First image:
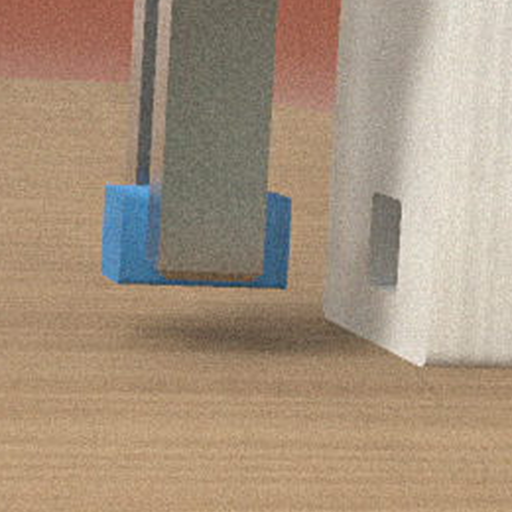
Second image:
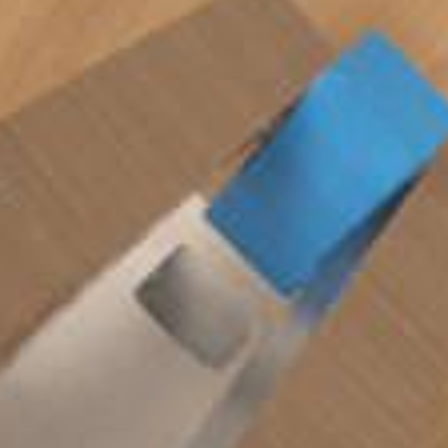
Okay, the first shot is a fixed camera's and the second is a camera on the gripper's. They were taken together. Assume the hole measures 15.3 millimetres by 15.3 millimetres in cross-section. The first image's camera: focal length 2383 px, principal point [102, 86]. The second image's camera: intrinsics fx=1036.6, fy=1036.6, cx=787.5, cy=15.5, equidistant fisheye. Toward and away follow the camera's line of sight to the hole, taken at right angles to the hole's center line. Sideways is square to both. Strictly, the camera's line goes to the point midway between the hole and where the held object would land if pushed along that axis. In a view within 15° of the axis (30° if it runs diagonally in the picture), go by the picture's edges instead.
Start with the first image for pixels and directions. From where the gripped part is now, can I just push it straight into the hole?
Yes. It's lined up and straight, so push it straight in.
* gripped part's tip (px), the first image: [277, 239]
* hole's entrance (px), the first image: [384, 243]
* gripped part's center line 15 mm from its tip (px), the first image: [186, 236]
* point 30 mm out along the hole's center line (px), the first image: [204, 236]
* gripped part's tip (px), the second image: [268, 230]
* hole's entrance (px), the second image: [199, 306]
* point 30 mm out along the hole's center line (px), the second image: [321, 172]
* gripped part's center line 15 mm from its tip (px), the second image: [335, 157]
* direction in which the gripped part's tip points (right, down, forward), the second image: [-0.74, 0.65, 0.17]
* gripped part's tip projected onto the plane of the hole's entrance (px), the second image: [199, 306]
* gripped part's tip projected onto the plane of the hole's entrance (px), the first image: [384, 243]
